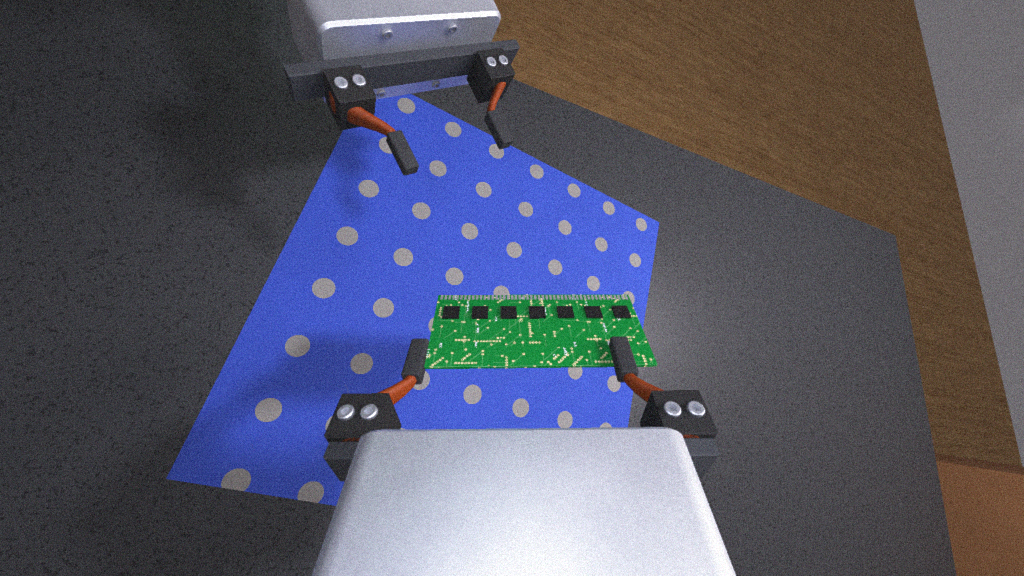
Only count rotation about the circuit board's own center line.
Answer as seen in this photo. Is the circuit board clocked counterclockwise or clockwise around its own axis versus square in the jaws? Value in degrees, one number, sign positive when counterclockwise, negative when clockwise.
-2
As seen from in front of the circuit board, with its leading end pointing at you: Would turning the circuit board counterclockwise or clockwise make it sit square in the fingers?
Clockwise
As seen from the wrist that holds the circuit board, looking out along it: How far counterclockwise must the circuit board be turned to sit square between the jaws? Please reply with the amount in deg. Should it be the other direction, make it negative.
2
